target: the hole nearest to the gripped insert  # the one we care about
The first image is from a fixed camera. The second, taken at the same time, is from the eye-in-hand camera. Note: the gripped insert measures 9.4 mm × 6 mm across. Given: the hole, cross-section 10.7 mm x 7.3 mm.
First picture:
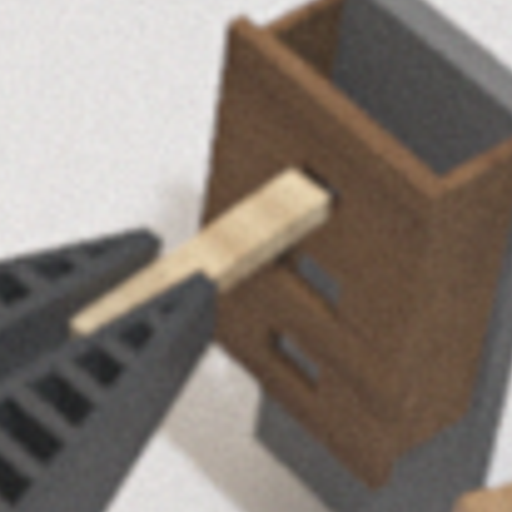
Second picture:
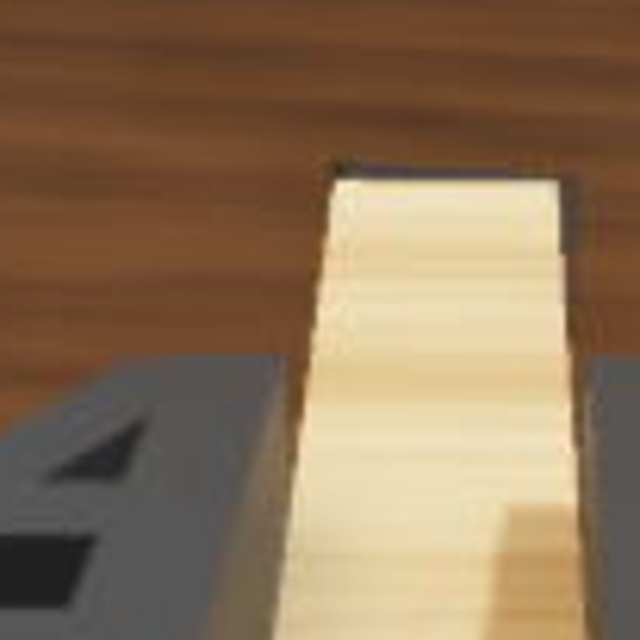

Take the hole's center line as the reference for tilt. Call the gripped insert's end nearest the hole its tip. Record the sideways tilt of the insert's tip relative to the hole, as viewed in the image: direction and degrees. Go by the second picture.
Left, 5°

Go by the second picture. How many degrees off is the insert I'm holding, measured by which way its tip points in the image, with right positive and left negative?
-5°

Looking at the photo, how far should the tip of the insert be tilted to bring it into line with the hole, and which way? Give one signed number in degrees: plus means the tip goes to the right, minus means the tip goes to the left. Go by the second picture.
5°

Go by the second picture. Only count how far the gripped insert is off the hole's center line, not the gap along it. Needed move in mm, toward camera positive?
-1 mm

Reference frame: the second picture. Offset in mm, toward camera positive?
1 mm

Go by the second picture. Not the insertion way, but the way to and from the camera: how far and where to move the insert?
1 mm farther from the camera
